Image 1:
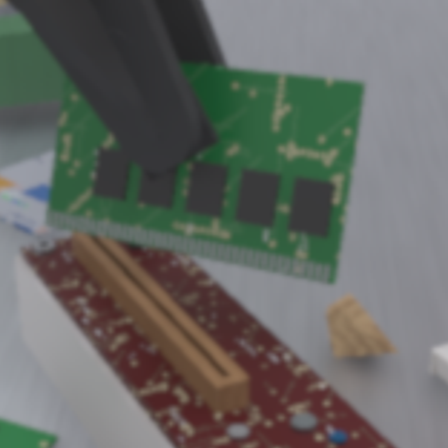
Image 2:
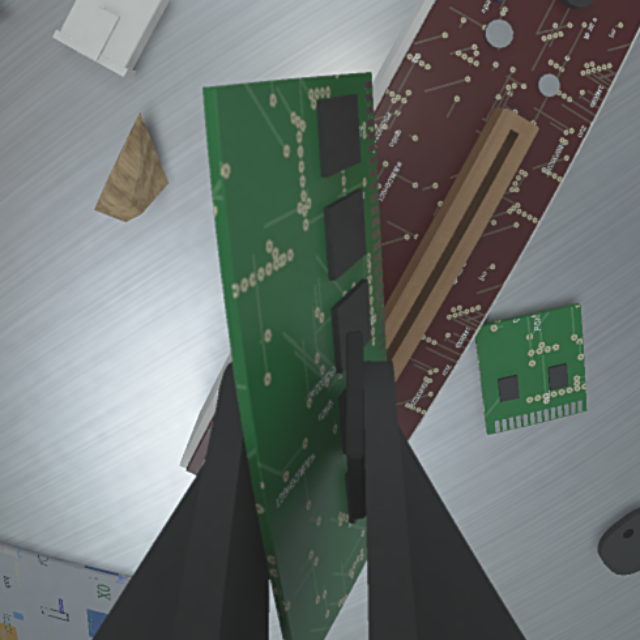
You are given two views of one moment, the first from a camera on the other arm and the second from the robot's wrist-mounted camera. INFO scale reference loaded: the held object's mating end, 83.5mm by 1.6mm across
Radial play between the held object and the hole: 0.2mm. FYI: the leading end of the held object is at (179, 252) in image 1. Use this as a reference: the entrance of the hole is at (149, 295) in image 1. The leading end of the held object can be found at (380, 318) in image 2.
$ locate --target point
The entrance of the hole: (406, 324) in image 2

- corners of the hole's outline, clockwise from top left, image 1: (86, 234), (93, 233), (227, 371), (219, 373)
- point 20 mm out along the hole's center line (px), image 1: (145, 221)
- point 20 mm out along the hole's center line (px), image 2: (421, 365)
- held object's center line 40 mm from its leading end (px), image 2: (276, 440)
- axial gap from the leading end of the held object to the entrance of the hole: 10.6 mm
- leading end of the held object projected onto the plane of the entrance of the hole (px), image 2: (376, 299)
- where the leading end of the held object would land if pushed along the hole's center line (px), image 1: (180, 291)
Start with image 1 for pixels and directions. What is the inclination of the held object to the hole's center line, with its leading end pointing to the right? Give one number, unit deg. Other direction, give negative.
-11
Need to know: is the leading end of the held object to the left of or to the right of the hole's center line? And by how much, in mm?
right, 7.7 mm
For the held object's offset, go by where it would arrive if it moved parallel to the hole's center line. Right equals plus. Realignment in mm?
-7.7 mm
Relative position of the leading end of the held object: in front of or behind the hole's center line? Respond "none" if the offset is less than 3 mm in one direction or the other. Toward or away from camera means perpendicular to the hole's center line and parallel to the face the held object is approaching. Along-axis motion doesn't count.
none
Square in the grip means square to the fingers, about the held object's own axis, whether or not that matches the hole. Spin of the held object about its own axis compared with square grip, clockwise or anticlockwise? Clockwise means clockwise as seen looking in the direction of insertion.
anticlockwise
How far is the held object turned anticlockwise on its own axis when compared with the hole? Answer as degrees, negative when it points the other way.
31
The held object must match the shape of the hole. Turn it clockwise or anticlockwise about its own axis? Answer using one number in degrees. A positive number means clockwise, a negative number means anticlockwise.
31
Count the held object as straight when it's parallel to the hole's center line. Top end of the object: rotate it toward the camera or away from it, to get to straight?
Toward
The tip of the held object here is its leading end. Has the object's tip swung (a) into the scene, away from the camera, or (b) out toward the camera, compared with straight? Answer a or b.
b
